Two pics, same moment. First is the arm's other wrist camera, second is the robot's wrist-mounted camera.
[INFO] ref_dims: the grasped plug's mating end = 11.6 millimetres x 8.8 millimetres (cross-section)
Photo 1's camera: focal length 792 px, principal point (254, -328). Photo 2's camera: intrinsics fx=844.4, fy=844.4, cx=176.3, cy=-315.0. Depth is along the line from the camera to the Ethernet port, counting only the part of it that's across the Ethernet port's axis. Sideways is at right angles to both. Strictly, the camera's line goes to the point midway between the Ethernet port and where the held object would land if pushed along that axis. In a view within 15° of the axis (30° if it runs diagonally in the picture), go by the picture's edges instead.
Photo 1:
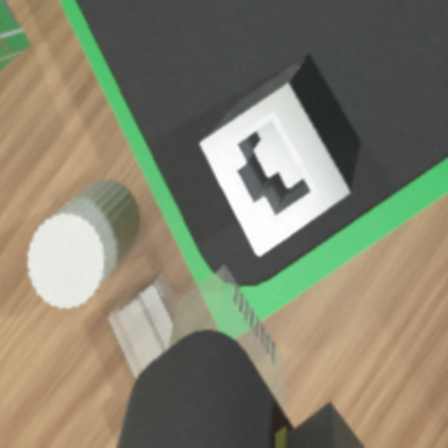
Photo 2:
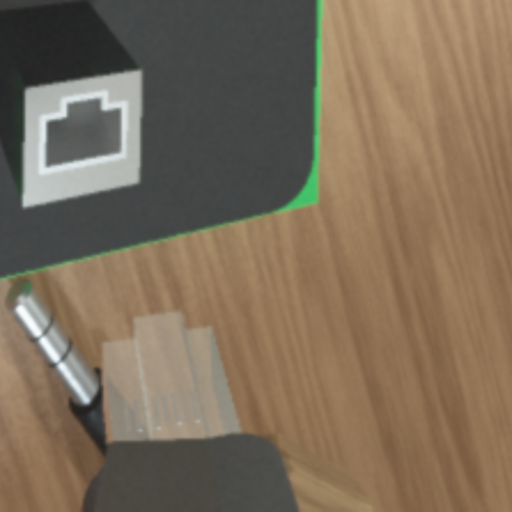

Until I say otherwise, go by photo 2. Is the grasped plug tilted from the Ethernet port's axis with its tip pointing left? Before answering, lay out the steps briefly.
Tip at (157, 362)
10 mm back along its center line: (174, 451)
If it were straight, that would be at (194, 442)
The difference has a component of 23.4 px left
At about 11.8 px/mm, that's 23.4 / 11.8 = 2.0 mm
Its tail end leans asin(2.0 / 10) = 12° that way, so its tip points right
Answer: no
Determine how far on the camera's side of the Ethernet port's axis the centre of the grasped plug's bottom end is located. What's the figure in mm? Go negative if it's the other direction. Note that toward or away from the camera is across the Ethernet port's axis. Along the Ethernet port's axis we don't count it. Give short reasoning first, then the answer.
Photo 2: tip at (157, 362), Ethernet port at (84, 136)
Photo 1: tip at (231, 329), Ethernet port at (273, 167)
Let g be the gap along the axis, d the offset away from photo 2's camera, and s the offset to the right in photo 2
s ≈ -4.2 mm
In photo 2 it looks 22.3 mm out along the axis: 0.54 g + 0.84 d + 0.02 s = 22.3
In photo 1 it looks 15.6 mm out along the axis: 0.3 g - 0.95 d = 15.6
Solving: g = 44.9 mm, d = -2.2 mm
Answer: +2.2
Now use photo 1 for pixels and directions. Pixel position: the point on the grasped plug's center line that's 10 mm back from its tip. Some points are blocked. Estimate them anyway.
(224, 395)
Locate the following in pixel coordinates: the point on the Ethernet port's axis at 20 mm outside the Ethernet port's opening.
(251, 208)
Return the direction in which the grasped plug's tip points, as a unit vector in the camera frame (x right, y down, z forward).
[0.04, 0.15, 0.99]
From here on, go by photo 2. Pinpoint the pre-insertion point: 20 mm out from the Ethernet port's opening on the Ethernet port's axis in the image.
(124, 212)
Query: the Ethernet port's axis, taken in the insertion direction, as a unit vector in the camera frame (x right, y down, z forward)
[-0.37, -0.01, 0.93]
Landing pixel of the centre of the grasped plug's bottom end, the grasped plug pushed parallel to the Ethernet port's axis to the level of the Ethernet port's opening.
(54, 141)
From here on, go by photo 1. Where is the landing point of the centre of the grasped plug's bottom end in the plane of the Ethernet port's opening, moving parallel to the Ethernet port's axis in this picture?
(288, 196)
